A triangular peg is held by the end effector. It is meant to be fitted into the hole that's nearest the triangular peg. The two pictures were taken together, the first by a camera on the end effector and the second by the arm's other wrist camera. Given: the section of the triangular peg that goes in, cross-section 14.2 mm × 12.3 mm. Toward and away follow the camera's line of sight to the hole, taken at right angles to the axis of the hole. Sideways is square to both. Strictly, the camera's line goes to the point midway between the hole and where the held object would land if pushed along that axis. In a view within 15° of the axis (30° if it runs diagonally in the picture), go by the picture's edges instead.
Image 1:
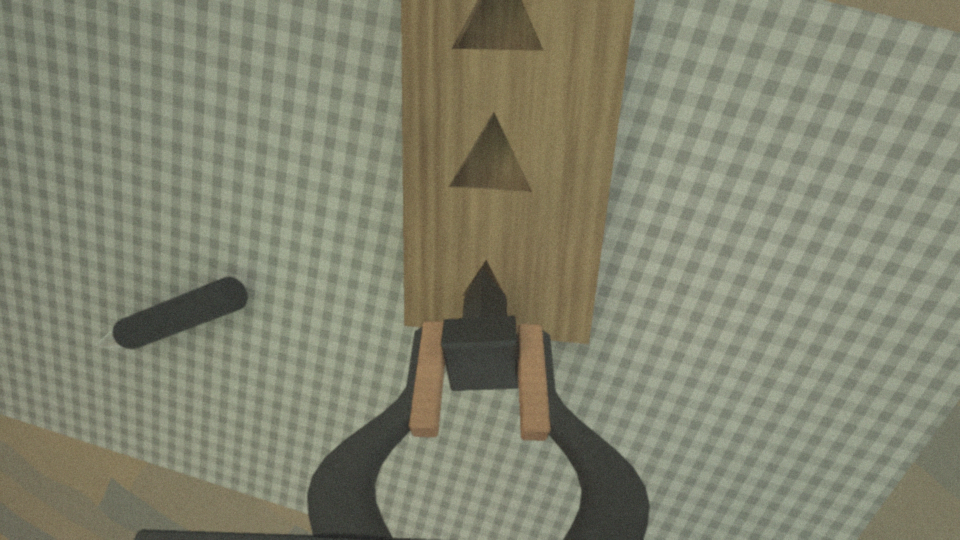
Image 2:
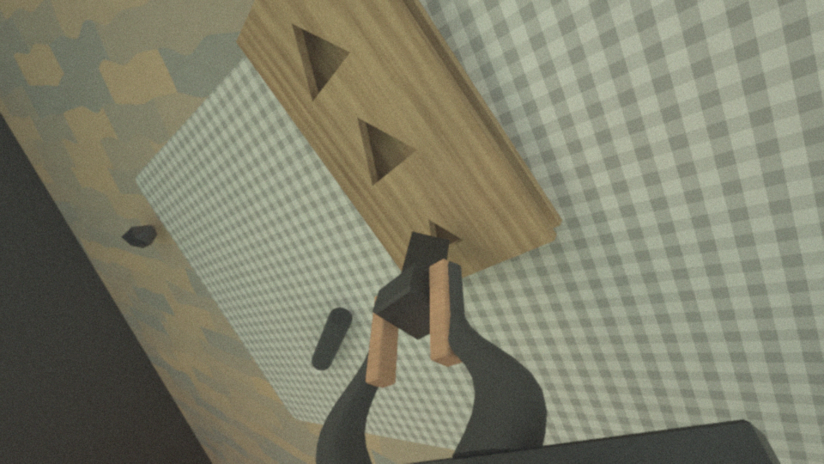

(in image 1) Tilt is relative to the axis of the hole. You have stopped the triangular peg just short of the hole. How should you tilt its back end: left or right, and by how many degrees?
Left, 12.3°
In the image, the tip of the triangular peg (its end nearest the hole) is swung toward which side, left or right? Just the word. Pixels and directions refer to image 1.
left
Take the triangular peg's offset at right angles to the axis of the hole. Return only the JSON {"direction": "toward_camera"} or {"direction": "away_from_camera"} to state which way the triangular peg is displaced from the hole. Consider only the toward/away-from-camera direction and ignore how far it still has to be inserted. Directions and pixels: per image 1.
{"direction": "toward_camera"}
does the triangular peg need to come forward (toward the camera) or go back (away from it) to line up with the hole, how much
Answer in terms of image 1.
back, 3 mm
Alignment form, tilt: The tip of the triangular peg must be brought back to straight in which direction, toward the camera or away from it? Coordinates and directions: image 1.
The tip must be brought back 18.2° away from the camera.
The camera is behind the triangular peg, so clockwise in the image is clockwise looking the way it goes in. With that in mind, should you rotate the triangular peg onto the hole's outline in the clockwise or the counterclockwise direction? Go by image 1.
Rotate it in the clockwise direction.
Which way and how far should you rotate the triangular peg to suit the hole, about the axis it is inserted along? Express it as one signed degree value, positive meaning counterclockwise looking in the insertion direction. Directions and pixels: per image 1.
-6.2°
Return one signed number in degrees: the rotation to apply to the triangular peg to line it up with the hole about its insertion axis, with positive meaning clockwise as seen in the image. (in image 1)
6.2
